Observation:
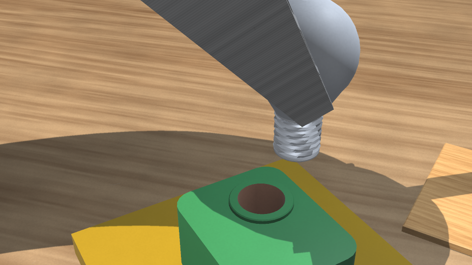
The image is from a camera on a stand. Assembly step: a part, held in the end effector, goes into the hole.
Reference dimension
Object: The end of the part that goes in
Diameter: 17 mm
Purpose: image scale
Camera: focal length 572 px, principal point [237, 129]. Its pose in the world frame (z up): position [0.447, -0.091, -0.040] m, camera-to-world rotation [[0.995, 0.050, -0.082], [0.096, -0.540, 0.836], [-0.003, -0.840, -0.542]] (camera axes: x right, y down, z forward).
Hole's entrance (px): [261, 198]
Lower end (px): [296, 149]
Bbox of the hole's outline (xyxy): [237, 183, 285, 214]
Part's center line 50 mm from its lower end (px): [304, 16]
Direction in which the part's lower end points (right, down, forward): [0.00, 0.84, 0.54]
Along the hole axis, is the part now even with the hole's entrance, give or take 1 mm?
No
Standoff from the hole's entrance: 26.5 mm
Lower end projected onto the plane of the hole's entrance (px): [292, 206]
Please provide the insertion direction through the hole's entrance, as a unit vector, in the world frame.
[0.00, 0.00, -1.00]
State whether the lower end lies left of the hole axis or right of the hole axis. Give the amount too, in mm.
Right, 12.1 mm
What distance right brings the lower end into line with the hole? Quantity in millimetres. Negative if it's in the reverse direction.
-12.1
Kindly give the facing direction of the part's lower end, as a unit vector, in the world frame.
[0.00, 0.00, -1.00]
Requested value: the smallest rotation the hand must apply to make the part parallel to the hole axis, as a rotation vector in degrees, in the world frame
[0, 0, 0]
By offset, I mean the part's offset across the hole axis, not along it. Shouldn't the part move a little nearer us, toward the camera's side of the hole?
No
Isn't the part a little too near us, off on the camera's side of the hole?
Yes
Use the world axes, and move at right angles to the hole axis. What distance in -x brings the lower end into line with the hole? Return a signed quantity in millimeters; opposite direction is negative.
+12.2
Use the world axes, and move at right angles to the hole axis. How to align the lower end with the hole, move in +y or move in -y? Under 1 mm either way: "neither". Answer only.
+y
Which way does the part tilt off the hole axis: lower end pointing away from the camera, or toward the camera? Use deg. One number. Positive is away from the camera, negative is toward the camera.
0.0
